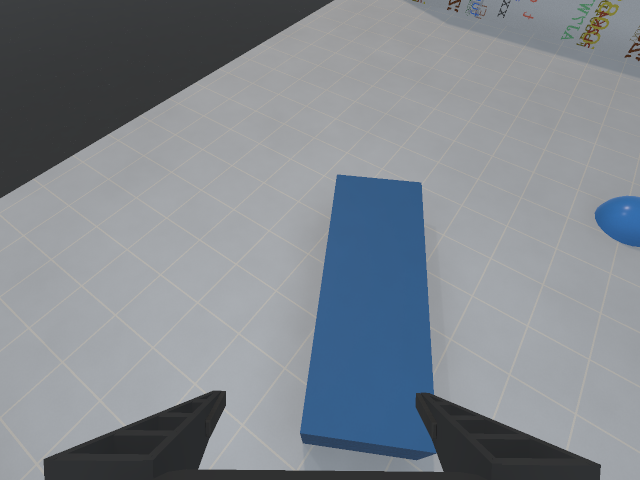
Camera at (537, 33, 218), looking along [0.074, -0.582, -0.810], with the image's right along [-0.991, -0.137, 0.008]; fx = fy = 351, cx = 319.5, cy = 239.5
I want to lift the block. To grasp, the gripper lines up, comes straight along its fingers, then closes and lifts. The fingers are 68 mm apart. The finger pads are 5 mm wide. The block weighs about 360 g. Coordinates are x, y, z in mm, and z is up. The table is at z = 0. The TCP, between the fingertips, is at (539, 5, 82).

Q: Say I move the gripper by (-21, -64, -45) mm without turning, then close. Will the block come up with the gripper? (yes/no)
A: yes
